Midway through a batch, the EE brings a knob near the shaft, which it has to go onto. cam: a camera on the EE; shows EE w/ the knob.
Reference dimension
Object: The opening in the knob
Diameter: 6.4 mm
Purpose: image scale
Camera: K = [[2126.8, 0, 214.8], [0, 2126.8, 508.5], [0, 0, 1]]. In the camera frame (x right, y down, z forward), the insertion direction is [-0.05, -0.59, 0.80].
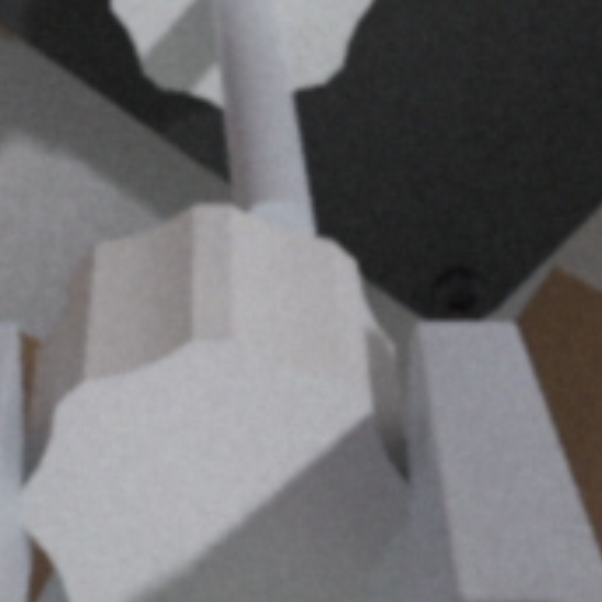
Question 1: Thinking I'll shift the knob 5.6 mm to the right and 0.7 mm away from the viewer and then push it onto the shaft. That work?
Not yet. Tilt the knob's rear end 3° to the right, pivoting on its leading end. Then make that move, and slide it straight on.
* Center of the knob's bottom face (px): (215, 360)
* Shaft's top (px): (276, 234)
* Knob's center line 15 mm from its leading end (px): (215, 483)
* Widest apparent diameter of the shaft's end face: 77 px
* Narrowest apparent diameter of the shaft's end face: 67 px
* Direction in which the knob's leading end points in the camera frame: [0.00, -0.59, 0.80]
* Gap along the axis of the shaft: 18.3 mm
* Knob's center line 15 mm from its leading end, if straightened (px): (226, 483)
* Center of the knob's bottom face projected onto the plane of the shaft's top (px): (204, 235)
